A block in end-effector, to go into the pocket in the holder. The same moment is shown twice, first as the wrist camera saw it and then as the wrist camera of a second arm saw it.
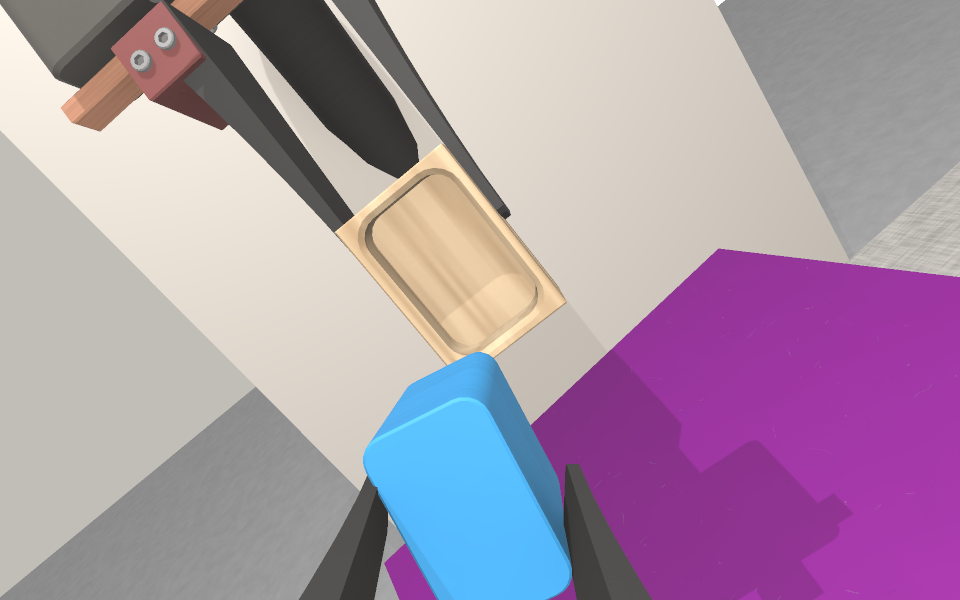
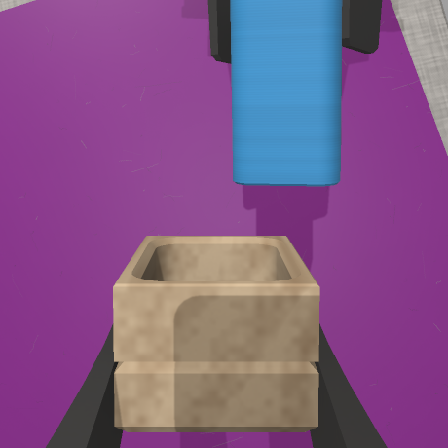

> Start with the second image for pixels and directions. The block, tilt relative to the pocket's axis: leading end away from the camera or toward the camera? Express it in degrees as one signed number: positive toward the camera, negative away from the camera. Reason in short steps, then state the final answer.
Leading end at (290, 172)
30 mm back along its center line: (290, 42)
If it were straight, that would be at (292, 42)
The difference has a component of 1.5 px toward the camera
At about 0.6 px/mm, that's 1.5 / 0.6 = 2.5 mm
Its rear end leans asin(2.5 / 30) = 5° that way, so its leading end points away from the camera
Final answer: -5
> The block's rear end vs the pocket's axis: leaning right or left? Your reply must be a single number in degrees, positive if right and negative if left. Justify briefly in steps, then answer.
Leading end at (290, 172)
30 mm back along its center line: (290, 42)
If it were straight, that would be at (292, 42)
The difference has a component of 1.8 px left
At about 4.4 px/mm, that's 1.8 / 4.4 = 0.4 mm
Its rear end leans asin(0.4 / 30) = 1° that way, so its leading end points right
Final answer: -1
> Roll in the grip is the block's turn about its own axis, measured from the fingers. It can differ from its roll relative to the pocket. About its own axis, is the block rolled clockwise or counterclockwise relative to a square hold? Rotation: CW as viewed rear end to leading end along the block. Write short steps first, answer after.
Across its leading end, its midline runs from (244, 172) to (338, 173)
Square in the fingers, that would run from (252, 169) to (332, 176)
So it's rolled about 28° counterclockwise
Final answer: counterclockwise
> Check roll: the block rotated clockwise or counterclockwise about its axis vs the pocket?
clockwise
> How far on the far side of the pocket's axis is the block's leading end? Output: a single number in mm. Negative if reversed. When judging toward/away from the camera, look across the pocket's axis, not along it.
33.9
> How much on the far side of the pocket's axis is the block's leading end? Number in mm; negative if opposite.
33.9
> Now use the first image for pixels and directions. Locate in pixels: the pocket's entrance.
(451, 267)
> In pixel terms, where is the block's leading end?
(481, 441)
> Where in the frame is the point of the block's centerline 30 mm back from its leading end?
(471, 496)
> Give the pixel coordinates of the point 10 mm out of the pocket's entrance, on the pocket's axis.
(448, 274)
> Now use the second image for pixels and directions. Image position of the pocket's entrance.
(216, 255)
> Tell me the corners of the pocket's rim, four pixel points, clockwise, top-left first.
(158, 237), (274, 237), (296, 279), (135, 279)
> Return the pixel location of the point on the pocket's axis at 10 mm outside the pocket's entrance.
(216, 201)
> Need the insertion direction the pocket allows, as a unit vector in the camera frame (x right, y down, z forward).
[0.00, 1.00, 0.07]
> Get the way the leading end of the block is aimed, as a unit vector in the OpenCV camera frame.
[0.02, 0.99, 0.15]
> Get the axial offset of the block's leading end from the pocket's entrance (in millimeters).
13.1 mm
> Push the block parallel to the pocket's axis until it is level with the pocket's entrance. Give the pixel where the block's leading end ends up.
(290, 228)
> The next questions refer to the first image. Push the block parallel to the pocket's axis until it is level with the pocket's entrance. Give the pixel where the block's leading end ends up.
(482, 420)
